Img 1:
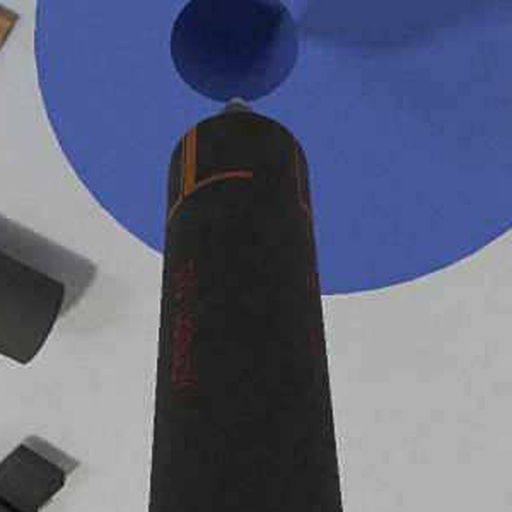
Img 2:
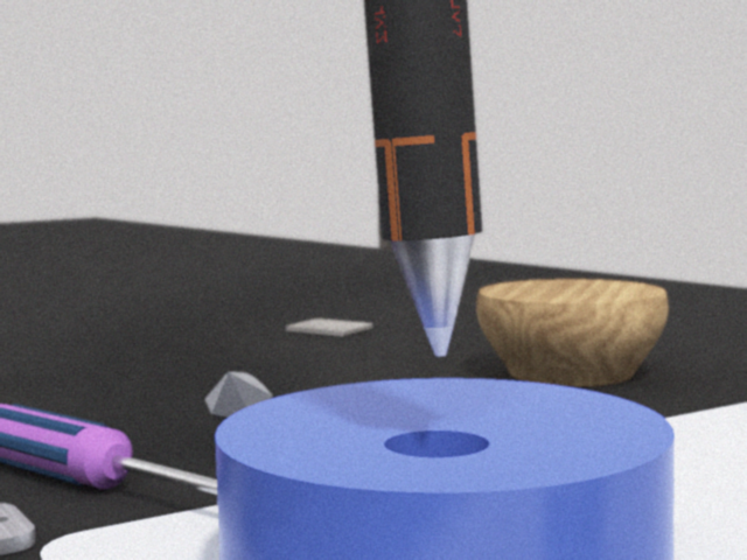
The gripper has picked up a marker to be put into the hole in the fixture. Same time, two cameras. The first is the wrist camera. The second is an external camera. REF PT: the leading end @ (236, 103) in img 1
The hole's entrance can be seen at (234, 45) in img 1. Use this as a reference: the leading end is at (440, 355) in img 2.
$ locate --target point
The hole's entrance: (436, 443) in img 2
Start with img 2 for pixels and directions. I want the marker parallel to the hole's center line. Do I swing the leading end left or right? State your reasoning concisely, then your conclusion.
Leading end at (440, 355)
50 mm back along its center line: (421, 79)
If it were straight, that would be at (437, 78)
The difference has a component of 16.0 px left
At about 5.62 px/mm, that's 16.0 / 5.62 = 2.8 mm
Its tail end leans asin(2.8 / 50) = 3° that way, so its leading end points right
Answer: Left

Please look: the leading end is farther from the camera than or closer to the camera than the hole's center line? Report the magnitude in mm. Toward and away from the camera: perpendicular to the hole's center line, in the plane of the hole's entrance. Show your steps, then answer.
Img 2: leading end at (440, 355), hole at (436, 443)
Img 1: leading end at (236, 103), hole at (234, 45)
Let g be the gap along the axis, d the offset away from img 2's camera, and s the offset to the right in img 2
s ≈ 0.9 mm
In img 2 it looks 16.0 mm out along the axis: 0.97 g + 0.26 d = 16.0
In img 1 it looks 0.1 mm across the axis (right is positive): 1.0 d - 0.08 s = 0.1
Solving: g = 16.4 mm, d = 0.2 mm
Answer: 0.2 mm farther

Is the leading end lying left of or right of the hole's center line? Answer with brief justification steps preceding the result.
Leading end at (440, 355), hole at (436, 443)
Gap along the axis ≈ 16.5 mm
Pushed straight in, it lands at (441, 443)
Its miss has a component of 5.1 px right
Scale that way ≈ 5.43 px/mm
Offset = 5.1 / 5.43 = 0.9 mm
Answer: Right
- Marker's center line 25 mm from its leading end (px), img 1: (238, 186)
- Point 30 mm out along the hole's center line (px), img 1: (236, 145)
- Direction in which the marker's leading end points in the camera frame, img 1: [0.00, -0.59, 0.81]
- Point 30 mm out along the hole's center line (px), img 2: (434, 281)
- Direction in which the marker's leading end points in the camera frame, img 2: [0.08, 0.99, 0.11]
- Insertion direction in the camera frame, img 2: [0.02, 0.99, 0.11]
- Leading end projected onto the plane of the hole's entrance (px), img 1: (235, 51)
